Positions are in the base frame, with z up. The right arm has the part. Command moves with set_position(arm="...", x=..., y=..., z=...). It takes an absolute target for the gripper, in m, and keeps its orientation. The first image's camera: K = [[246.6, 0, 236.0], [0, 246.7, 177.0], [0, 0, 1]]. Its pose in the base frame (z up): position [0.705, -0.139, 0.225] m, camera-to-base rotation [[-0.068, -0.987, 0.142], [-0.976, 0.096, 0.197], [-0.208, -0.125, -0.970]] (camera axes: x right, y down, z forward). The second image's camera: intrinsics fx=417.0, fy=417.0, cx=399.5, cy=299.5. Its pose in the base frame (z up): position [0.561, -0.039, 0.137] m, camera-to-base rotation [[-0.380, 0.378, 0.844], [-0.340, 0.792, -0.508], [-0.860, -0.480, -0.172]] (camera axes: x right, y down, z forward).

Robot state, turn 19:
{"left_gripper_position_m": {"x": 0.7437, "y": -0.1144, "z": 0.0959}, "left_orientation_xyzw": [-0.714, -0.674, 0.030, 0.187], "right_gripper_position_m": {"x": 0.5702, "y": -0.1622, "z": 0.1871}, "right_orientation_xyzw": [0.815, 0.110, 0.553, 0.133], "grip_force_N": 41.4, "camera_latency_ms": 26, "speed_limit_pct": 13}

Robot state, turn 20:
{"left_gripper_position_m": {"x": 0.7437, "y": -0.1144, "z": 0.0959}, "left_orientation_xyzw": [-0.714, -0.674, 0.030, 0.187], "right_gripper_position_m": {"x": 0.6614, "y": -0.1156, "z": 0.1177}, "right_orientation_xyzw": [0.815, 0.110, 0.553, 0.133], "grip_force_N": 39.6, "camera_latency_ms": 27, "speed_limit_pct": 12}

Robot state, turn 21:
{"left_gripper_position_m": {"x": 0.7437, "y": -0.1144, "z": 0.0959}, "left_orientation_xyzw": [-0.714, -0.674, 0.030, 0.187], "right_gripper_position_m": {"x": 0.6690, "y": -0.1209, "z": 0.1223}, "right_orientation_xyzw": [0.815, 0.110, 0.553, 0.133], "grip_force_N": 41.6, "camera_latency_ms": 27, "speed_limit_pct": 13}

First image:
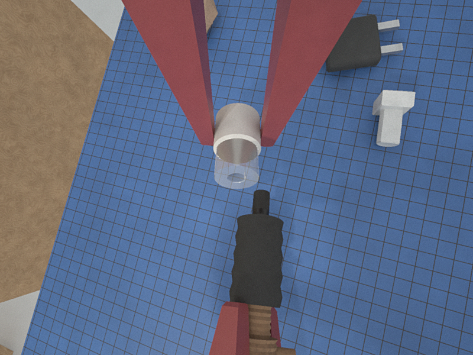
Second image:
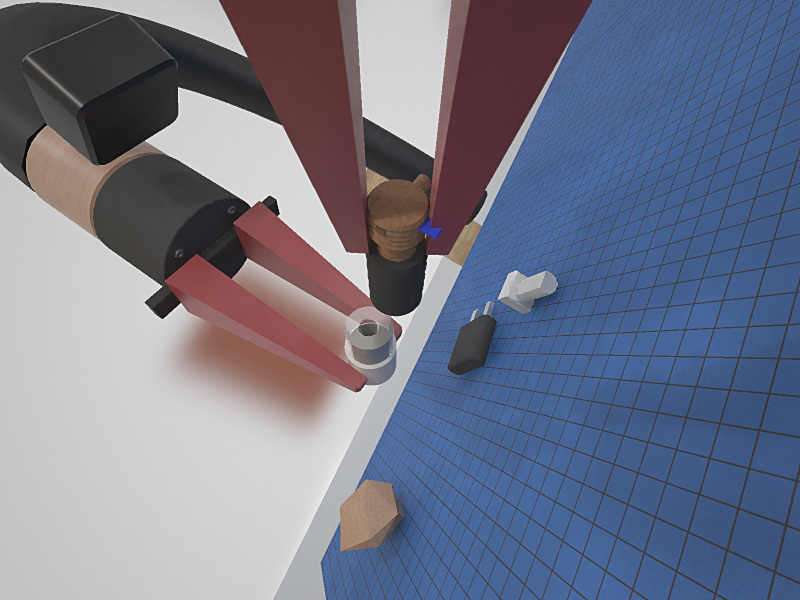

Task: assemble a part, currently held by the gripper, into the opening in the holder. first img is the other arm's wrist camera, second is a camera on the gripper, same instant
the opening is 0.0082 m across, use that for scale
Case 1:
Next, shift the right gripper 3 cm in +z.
set_position(arm="right", x=0.6690, y=-0.1209, z=0.1523)
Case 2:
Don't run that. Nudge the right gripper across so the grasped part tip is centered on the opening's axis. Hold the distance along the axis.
set_position(arm="right", x=0.6723, y=-0.1102, z=0.1300)
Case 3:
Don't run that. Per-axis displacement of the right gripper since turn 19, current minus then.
{"x": 0.0988, "y": 0.0413, "z": -0.0648}
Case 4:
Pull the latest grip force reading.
41.6 N
